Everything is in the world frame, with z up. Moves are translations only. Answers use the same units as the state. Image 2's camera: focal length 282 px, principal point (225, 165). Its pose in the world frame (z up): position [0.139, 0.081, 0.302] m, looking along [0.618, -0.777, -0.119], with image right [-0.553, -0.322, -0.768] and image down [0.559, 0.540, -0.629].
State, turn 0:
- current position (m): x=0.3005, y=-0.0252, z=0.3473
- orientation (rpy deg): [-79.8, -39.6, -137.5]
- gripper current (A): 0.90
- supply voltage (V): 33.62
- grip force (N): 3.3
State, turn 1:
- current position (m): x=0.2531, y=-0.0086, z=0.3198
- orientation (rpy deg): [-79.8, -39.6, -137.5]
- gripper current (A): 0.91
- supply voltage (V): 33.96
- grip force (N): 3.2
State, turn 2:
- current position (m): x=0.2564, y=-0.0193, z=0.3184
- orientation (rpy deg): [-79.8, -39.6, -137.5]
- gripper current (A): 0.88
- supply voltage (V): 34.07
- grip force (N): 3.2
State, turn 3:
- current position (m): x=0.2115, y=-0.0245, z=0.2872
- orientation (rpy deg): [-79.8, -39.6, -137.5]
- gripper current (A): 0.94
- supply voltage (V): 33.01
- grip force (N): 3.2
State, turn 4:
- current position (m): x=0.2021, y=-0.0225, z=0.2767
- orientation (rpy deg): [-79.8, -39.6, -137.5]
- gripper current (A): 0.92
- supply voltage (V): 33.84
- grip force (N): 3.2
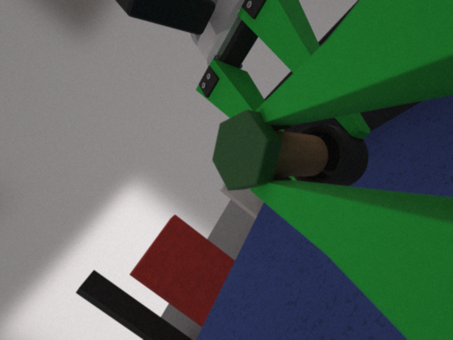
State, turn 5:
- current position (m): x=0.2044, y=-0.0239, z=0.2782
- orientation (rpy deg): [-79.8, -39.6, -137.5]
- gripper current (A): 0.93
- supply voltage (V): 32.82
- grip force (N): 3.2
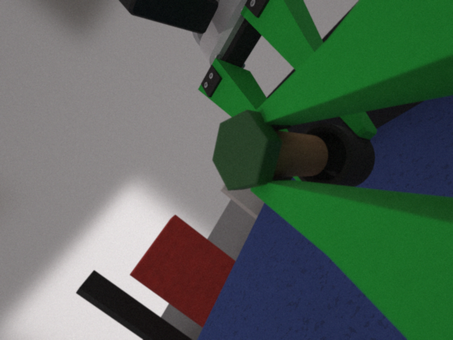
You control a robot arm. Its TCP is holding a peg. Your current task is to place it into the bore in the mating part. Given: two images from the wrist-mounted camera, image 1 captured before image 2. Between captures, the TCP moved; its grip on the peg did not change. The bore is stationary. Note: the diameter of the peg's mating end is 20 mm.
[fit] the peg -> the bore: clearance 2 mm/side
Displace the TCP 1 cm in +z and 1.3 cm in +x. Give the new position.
x=0.2174, y=-0.0239, z=0.2882

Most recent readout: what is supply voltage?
32.82 V

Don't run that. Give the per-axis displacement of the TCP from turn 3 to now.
x=-0.0071, y=0.0006, z=-0.0090
